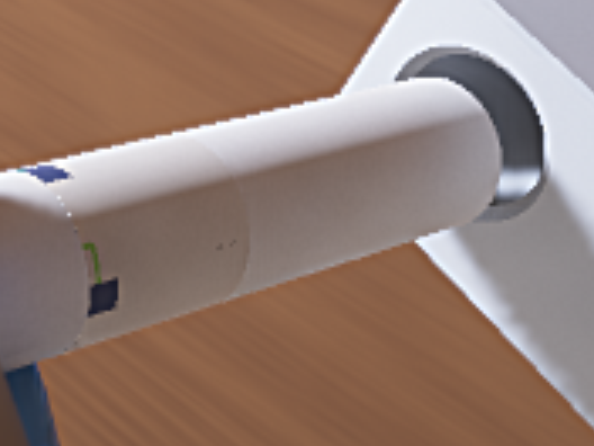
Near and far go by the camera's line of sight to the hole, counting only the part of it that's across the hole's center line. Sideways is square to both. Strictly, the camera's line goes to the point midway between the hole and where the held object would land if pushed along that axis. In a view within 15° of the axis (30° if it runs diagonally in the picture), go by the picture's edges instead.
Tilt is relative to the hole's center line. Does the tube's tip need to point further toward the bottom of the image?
No
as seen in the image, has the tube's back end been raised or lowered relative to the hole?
it's been raised.
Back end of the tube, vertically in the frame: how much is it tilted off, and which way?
9°, up
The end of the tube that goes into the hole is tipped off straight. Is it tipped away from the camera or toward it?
away
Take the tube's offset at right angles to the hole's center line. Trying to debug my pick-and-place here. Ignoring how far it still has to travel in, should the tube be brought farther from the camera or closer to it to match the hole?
Closer
